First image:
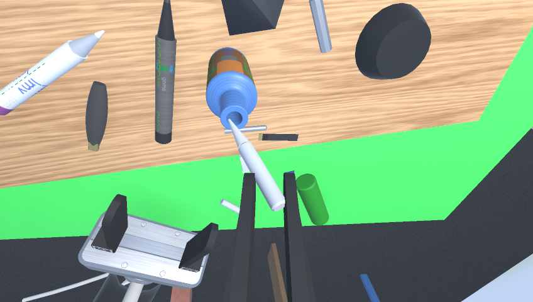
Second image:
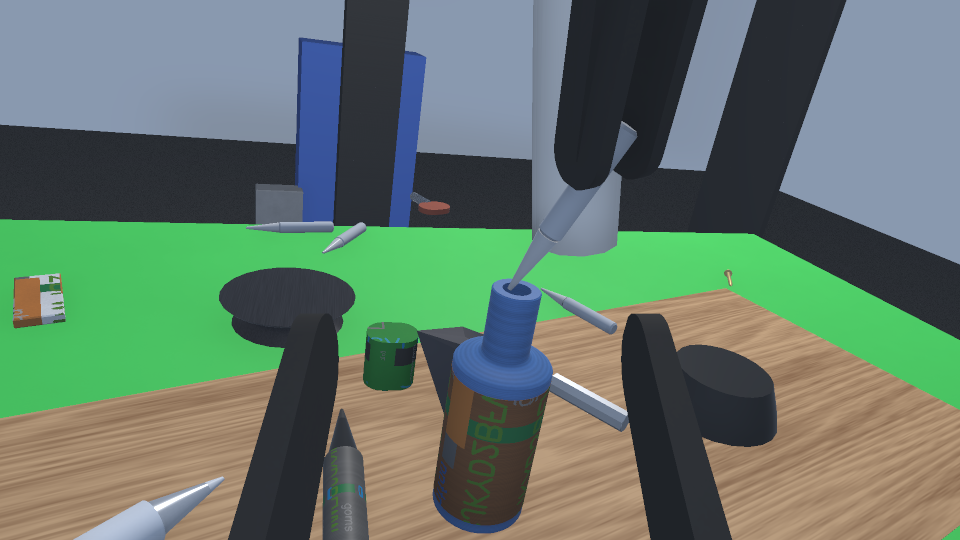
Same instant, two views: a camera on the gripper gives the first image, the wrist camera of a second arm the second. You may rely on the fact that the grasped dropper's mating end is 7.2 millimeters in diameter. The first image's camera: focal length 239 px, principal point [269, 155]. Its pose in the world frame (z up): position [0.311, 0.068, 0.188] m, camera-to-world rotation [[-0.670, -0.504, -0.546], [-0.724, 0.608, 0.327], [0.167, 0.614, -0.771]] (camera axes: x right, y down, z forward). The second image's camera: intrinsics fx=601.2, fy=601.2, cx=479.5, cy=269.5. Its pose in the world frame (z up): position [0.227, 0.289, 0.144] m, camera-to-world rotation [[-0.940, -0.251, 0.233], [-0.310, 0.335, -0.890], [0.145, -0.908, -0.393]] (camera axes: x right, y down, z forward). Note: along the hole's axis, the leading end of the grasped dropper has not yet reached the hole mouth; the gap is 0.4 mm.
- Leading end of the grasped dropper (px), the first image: [229, 119]
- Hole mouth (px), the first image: [234, 118]
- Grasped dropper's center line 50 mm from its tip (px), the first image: [268, 188]
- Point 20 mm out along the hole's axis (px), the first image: [236, 137]
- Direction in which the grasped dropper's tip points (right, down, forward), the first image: [-0.46, -0.72, 0.52]
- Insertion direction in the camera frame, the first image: [-0.17, -0.61, 0.77]
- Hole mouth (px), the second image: [517, 289]
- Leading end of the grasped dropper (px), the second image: [509, 289]
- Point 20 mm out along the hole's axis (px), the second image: [528, 230]
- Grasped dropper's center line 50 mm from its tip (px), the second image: [604, 158]
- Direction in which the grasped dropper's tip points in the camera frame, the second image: [-0.52, 0.76, 0.39]
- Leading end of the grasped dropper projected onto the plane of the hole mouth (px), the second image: [509, 290]
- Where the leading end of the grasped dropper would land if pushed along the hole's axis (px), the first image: [229, 119]
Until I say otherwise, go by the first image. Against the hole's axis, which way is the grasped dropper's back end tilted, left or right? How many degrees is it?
Right, 19°
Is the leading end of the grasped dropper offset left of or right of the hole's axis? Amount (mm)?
Left, 3.1 mm
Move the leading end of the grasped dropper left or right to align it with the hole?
Right
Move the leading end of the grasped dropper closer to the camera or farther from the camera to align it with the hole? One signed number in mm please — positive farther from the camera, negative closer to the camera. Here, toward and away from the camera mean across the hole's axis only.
-0.3
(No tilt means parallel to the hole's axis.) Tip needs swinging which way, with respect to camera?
Away from the camera.
